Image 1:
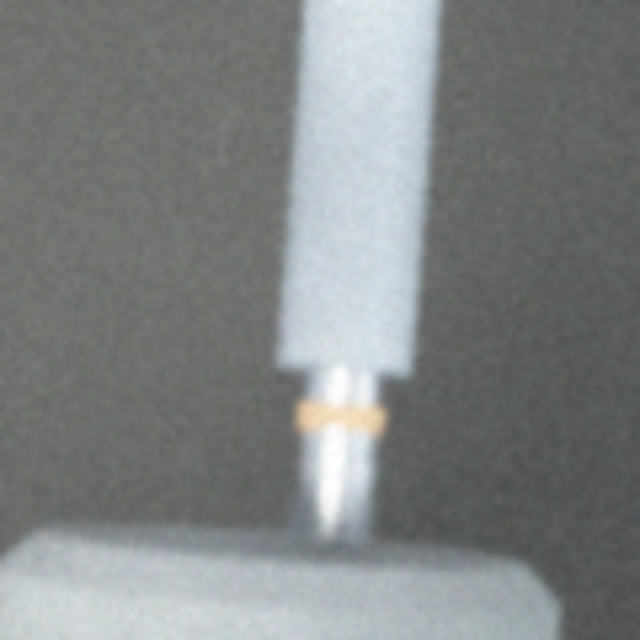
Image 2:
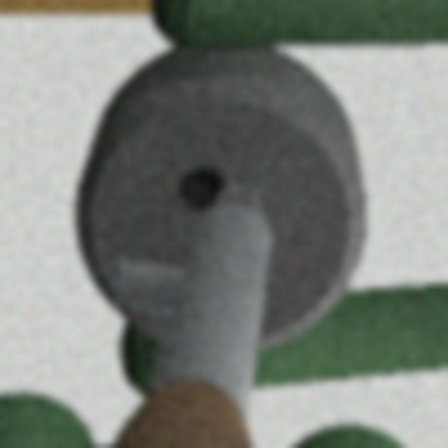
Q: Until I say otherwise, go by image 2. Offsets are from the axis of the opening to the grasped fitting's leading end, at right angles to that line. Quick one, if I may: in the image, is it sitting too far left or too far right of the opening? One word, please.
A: right

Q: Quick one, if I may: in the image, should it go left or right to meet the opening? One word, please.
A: left

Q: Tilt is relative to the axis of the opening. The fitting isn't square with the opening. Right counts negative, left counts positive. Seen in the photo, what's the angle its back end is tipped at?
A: 4°

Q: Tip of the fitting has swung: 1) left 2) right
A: 2

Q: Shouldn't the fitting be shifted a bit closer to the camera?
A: Yes

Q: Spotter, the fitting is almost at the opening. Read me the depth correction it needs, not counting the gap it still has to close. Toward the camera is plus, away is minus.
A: +1.0 mm

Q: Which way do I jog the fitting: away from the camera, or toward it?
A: toward
